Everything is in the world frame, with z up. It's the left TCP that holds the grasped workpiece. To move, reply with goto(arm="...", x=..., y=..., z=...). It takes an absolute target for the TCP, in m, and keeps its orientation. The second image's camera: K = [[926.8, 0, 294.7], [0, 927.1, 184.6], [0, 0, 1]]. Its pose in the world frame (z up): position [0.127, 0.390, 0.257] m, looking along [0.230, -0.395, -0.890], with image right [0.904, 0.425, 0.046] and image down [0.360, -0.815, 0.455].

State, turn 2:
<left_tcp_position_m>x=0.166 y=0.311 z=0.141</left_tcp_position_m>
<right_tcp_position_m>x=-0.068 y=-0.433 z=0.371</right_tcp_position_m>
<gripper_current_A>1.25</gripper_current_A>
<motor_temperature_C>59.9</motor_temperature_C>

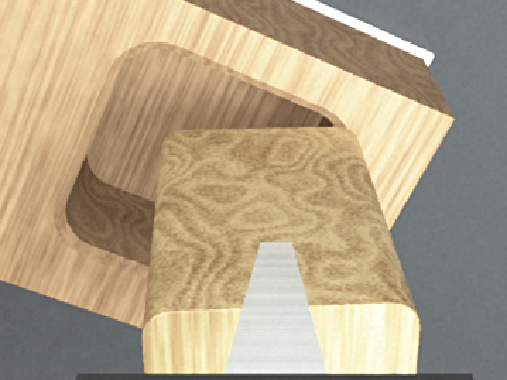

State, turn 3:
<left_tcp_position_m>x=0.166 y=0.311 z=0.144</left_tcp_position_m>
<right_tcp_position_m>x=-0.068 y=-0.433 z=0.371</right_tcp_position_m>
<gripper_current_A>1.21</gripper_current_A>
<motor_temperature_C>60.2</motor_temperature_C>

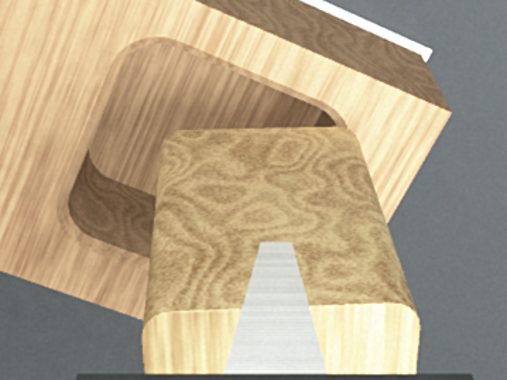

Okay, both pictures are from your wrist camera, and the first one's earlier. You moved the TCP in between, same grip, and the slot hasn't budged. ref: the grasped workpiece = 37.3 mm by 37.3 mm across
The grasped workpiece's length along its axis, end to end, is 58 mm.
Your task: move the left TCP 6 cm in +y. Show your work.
Now at x=0.166 y=0.311 z=0.144
Move by x=0.000 y=0.060 z=0.000
x: 0.166 + 0.000 = 0.166
y: 0.311 + 0.060 = 0.371
z: 0.144 + 0.000 = 0.144
Final answer: goto(arm="left", x=0.166, y=0.371, z=0.144)

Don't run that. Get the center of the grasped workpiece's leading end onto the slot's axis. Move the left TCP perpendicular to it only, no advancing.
goto(arm="left", x=0.153, y=0.311, z=0.144)
